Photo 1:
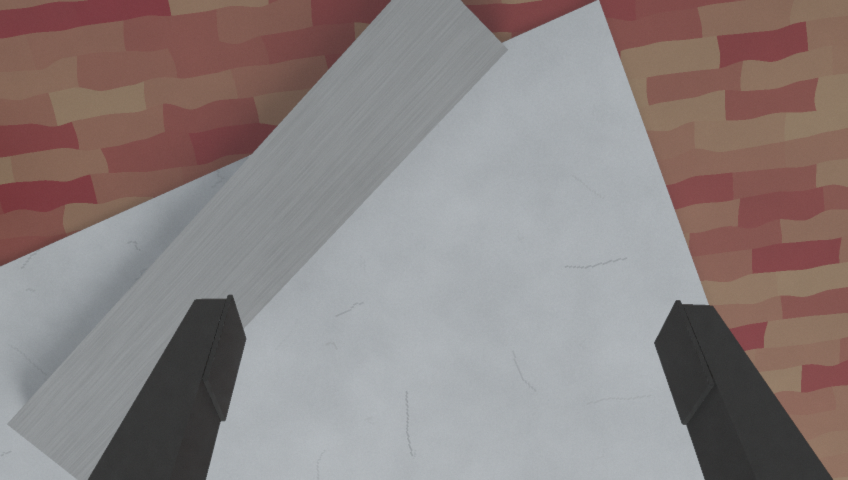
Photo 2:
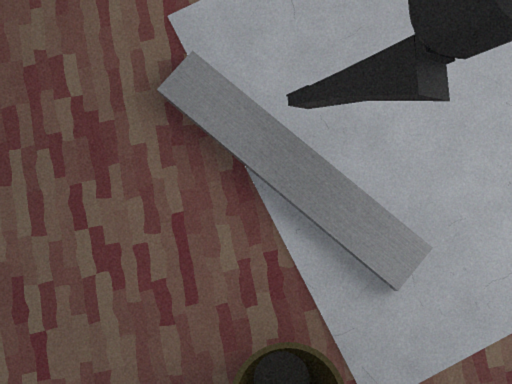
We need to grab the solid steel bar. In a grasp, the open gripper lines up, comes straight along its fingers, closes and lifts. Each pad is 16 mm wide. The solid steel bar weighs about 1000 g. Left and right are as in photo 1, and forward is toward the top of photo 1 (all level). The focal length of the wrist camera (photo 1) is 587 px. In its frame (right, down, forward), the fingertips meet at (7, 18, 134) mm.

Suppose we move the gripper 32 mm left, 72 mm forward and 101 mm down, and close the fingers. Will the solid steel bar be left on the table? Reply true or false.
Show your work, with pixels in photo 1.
Open fingertips: (221, 51) and (480, 57)
Their height above the table: 10 mm
Way in: a finger hits the solid steel bar at (481, 76).
Answer: true
